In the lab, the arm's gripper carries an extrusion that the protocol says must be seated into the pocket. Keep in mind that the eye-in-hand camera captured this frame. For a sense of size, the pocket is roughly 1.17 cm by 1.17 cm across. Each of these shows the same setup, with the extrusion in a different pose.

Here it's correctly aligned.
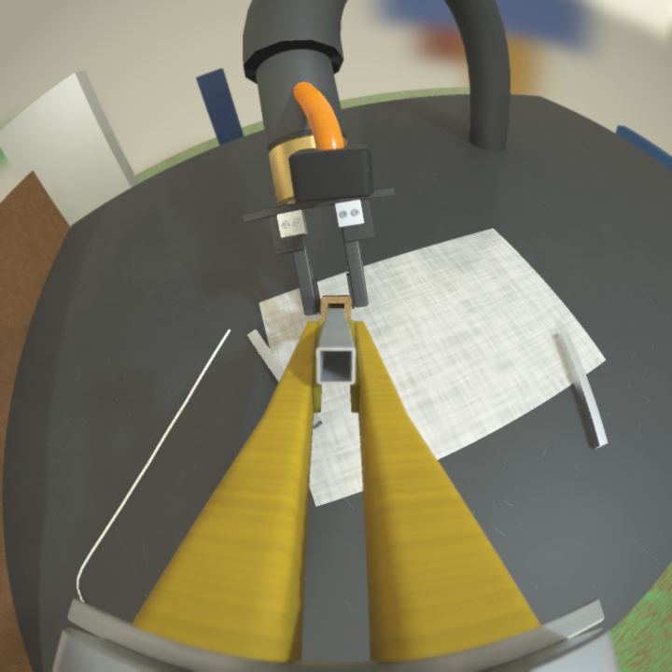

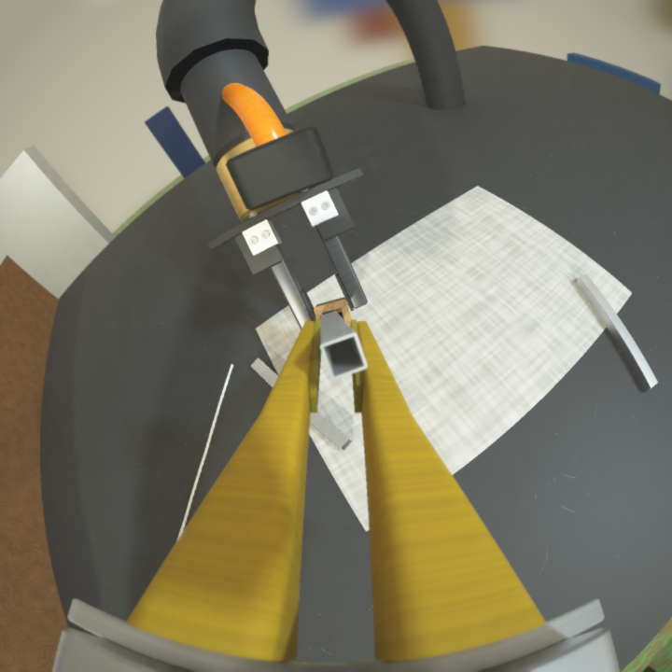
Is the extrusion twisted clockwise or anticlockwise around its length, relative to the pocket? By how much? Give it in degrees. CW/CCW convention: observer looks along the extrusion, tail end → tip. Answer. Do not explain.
anticlockwise, 4°

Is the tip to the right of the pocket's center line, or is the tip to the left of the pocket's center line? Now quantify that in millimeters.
left, 2.2 mm

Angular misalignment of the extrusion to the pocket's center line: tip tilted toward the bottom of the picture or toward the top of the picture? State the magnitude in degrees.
down, 3°

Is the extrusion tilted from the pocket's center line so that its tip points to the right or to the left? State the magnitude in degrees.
left, 3°

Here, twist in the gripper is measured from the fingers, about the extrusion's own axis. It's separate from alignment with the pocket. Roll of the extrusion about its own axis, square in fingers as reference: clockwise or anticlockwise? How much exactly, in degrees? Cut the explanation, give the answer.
anticlockwise, 19°
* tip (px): [330, 321]

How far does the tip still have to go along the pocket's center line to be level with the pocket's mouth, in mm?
Unclear when looking along the axis: probably 0 to 11 mm. A look from the side would help.

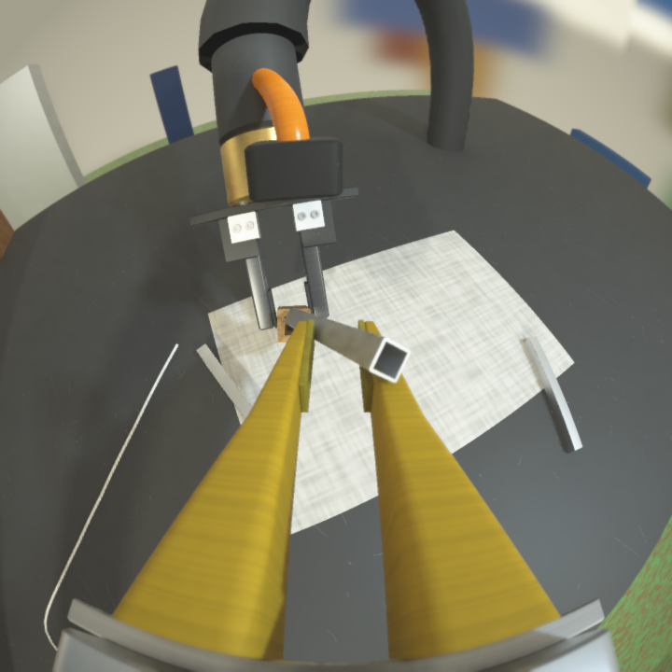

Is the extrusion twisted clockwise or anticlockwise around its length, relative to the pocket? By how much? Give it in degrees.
clockwise, 28°

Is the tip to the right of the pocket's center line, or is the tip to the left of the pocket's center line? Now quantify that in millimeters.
right, 0.2 mm

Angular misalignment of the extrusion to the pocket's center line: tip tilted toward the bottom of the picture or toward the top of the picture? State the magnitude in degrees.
0°

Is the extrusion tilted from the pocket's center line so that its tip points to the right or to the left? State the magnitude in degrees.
left, 12°

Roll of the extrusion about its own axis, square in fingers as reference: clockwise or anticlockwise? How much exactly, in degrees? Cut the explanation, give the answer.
clockwise, 28°
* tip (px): [294, 318]

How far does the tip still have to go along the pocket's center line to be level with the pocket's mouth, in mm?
Unclear when looking along the axis: probably 0 to 15 mm. A look from the side would help.

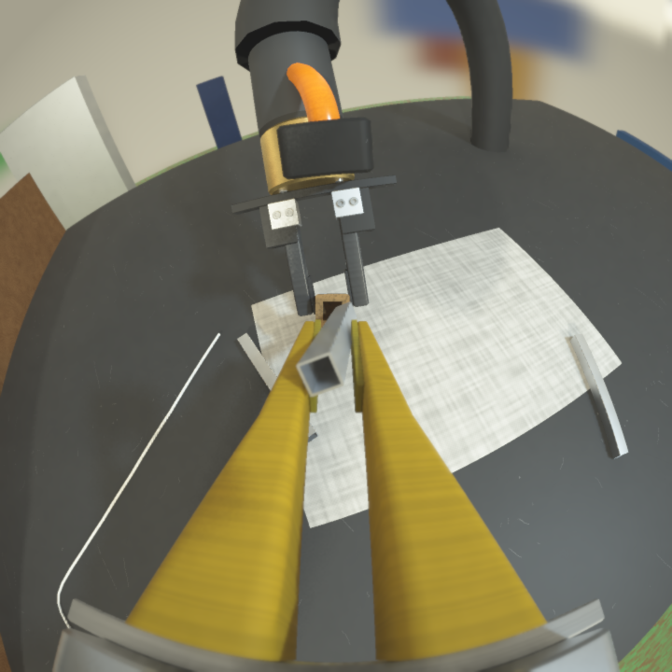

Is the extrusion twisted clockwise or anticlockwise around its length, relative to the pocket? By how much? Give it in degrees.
anticlockwise, 23°

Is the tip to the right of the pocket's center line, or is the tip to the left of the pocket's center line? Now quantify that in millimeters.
right, 8.1 mm

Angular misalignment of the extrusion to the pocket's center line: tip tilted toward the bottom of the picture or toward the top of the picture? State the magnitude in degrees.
up, 5°

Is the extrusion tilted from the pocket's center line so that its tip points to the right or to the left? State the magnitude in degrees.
right, 5°

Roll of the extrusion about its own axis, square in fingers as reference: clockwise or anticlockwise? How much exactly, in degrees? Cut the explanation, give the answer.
anticlockwise, 23°
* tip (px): [346, 312]

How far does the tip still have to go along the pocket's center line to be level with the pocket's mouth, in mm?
Unclear when looking along the axis: probably 0 to 13 mm. A look from the side would help.

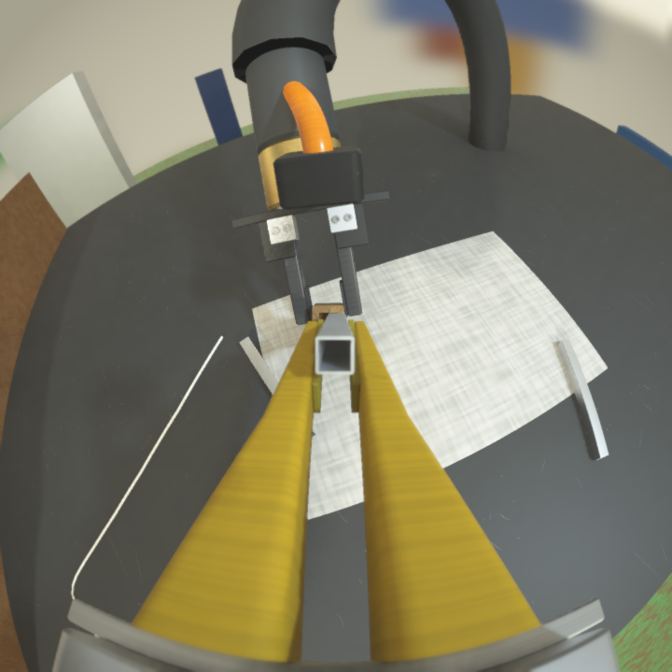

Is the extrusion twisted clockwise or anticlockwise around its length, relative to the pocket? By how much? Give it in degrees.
0°

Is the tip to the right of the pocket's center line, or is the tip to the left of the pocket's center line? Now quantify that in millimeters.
right, 5.6 mm

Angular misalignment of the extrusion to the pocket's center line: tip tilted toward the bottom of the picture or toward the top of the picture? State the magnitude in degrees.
down, 3°

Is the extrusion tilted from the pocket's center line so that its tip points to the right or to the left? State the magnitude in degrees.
0°

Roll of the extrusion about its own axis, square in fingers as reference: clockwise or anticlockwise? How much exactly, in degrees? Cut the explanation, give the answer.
0°
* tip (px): [336, 321]

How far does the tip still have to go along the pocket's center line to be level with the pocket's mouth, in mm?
Unclear when looking along the axis: probably 6 to 27 mm. A look from the side would help.

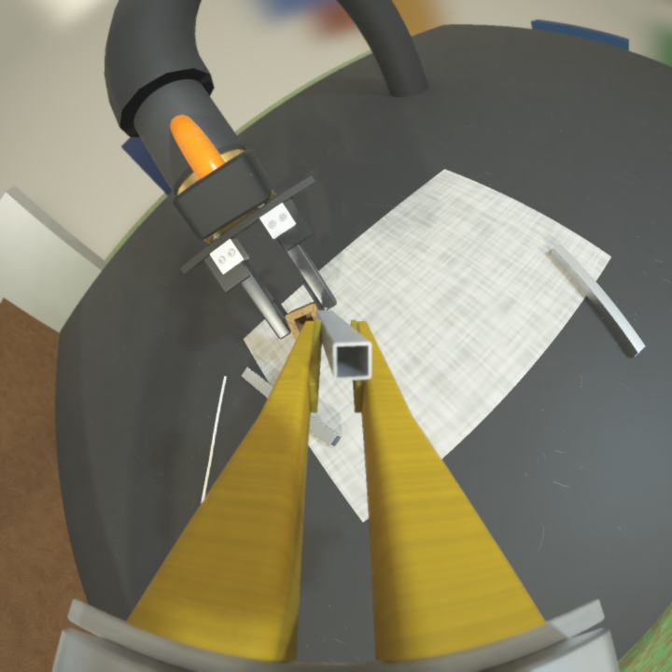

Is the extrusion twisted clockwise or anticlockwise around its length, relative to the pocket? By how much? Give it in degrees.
clockwise, 21°

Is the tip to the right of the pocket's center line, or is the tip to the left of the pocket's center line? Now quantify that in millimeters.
right, 12.2 mm

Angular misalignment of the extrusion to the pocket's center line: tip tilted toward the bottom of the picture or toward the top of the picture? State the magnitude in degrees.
down, 2°

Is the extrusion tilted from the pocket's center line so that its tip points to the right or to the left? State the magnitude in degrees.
left, 6°

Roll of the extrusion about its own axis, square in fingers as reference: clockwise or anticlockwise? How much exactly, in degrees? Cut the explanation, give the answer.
anticlockwise, 1°
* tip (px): [324, 318]

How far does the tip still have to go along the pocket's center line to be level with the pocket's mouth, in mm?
Unclear when looking along the axis: probably 0 to 19 mm. A look from the side would help.

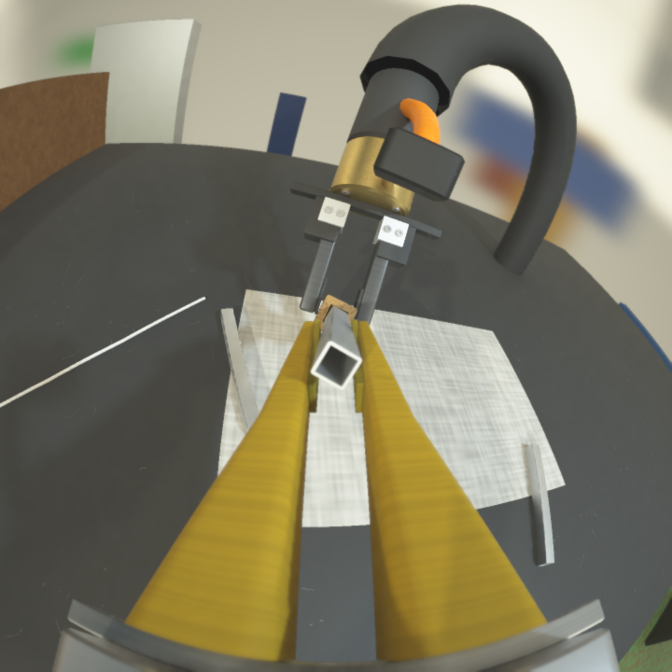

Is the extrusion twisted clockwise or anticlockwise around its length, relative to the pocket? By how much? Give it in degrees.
clockwise, 4°

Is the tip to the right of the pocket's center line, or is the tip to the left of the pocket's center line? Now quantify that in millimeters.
right, 0.2 mm

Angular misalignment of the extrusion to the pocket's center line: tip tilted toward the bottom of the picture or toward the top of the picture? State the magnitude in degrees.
up, 12°

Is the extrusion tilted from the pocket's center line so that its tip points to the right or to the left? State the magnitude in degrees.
right, 7°

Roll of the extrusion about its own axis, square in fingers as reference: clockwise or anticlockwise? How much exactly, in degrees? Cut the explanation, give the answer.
clockwise, 31°
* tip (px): [336, 316]

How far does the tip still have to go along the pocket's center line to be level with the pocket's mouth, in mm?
Unclear when looking along the axis: probably 0 to 10 mm. A look from the side would help.

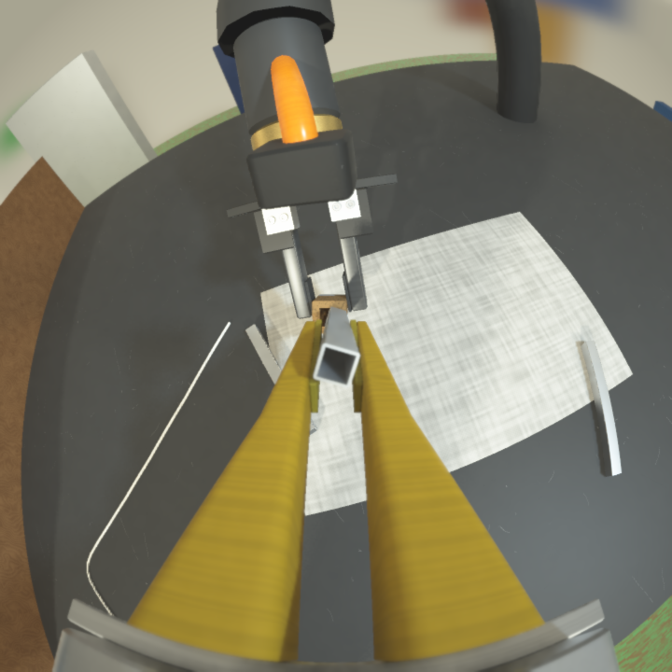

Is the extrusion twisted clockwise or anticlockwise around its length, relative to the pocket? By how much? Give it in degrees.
clockwise, 17°

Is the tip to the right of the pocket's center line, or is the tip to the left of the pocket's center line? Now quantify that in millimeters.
right, 4.7 mm

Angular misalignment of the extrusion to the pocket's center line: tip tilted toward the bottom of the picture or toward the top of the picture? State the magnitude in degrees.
down, 6°

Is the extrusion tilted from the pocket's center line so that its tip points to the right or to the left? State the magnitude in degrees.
left, 5°

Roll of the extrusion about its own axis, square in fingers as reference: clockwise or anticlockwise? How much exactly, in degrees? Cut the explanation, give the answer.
clockwise, 17°
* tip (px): [336, 316]
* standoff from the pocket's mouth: 3.8 mm
